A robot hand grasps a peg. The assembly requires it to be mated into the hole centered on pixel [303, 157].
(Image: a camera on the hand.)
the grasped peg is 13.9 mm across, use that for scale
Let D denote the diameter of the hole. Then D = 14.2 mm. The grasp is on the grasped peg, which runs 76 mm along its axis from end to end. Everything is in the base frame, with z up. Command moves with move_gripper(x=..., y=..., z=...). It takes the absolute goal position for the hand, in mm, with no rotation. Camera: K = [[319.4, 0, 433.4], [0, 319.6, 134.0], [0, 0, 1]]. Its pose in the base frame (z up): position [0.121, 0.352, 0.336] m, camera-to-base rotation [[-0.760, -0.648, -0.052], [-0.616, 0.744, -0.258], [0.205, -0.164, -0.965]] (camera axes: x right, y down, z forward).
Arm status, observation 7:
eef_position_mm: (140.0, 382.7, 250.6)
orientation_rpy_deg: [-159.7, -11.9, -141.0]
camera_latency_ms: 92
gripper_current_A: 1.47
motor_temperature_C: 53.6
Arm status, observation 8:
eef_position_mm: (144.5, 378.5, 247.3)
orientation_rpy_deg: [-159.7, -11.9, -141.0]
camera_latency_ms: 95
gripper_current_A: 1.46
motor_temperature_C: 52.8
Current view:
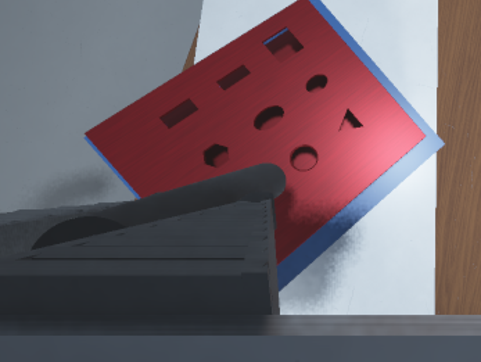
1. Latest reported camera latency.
95 ms
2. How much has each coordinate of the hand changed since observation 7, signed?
(4.5, -4.2, -3.3)
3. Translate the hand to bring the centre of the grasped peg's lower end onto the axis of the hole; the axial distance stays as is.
move_gripper(x=153.9, y=366.7, z=247.3)
